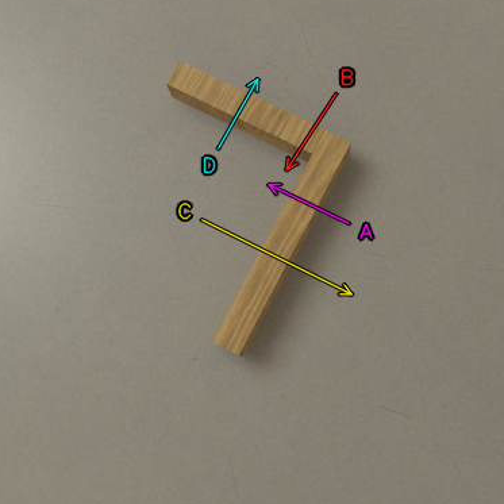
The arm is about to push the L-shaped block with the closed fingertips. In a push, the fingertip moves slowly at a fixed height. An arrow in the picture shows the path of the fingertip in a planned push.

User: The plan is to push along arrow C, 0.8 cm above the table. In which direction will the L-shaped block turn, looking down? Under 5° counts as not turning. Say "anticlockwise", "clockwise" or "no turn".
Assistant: anticlockwise
